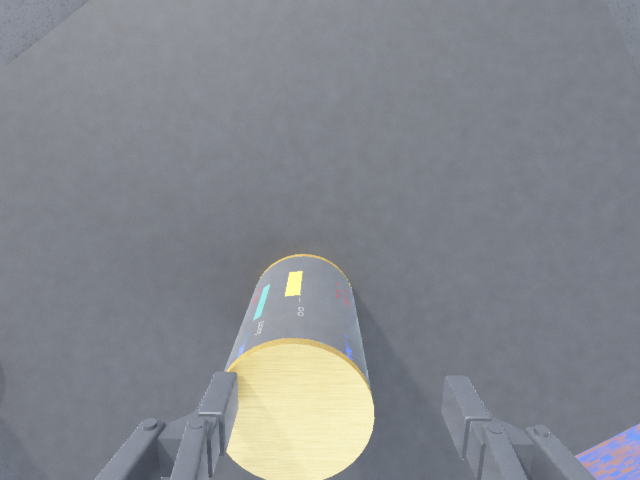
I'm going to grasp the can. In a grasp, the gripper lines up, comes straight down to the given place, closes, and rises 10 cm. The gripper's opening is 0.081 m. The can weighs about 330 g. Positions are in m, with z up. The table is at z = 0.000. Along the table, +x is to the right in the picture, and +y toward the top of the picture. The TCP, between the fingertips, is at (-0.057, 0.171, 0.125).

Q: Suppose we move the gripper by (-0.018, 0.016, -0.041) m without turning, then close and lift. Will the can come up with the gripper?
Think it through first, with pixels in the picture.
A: Open fingertips: (213, 310) and (384, 313)
Their height above the table: 0.083 m
Way in: clear.
The fingers overlap it by 0.039 m from their tips.
They meet a corner or a slope.
That's too steep for friction to hold.
Answer: No
